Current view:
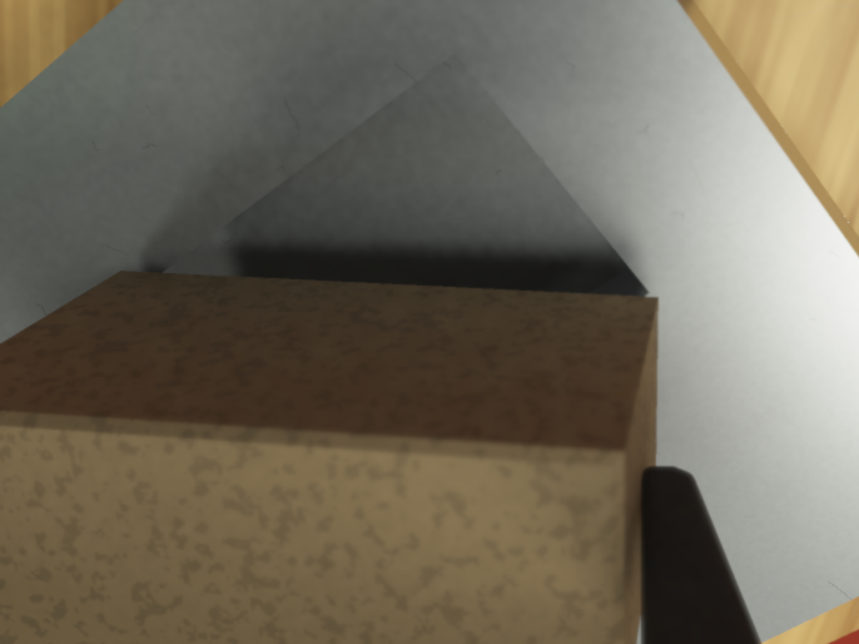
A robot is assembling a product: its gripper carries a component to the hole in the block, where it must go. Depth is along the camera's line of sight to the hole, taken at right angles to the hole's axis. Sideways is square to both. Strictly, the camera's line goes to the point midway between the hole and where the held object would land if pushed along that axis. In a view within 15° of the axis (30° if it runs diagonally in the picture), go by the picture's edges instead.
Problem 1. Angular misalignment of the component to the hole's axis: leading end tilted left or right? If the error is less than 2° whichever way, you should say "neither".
Right

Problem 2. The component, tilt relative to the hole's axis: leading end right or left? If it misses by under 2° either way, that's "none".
Right

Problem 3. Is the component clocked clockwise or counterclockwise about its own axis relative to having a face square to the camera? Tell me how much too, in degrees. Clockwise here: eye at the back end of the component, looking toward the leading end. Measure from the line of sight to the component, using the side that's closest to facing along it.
34.9° counterclockwise

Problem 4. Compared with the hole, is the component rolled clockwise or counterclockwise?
Clockwise

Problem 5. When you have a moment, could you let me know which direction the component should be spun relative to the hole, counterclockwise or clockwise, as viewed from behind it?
Counterclockwise

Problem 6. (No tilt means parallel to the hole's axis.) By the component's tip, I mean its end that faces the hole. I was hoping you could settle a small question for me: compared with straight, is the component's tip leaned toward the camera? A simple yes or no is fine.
No

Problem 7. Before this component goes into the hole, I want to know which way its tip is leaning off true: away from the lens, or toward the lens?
Away from the lens

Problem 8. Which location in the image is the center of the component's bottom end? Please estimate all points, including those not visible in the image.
(393, 390)

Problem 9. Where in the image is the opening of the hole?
(331, 332)

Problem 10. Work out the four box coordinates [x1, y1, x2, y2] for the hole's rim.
[32, 52, 649, 549]

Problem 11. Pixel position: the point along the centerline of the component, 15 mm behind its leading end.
(338, 468)

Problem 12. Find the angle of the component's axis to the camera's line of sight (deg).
35.5

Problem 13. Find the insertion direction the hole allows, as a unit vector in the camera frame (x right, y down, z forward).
[0.04, -0.40, 0.92]

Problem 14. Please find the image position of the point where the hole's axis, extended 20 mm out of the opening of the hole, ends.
(259, 445)

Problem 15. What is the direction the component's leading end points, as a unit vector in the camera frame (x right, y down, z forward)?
[0.11, -0.31, 0.94]

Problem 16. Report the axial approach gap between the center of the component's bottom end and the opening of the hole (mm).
4.3

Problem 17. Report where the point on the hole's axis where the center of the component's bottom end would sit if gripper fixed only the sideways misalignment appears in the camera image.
(317, 353)
